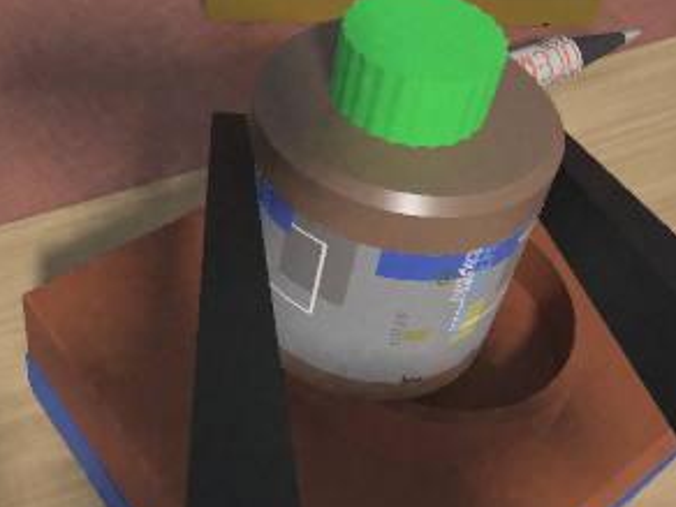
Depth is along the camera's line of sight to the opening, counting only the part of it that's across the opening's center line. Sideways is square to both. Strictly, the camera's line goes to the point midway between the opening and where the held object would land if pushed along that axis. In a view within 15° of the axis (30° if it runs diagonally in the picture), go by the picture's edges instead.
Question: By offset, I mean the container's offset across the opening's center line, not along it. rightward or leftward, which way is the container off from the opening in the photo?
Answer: leftward
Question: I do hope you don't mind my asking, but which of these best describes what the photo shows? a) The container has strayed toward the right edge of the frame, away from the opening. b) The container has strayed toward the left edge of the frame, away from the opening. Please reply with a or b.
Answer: b
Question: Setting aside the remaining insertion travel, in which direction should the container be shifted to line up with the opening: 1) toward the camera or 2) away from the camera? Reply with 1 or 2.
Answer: 2
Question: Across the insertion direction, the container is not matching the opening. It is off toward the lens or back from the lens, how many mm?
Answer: Toward the lens, 10 mm.
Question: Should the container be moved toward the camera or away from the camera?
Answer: away from the camera
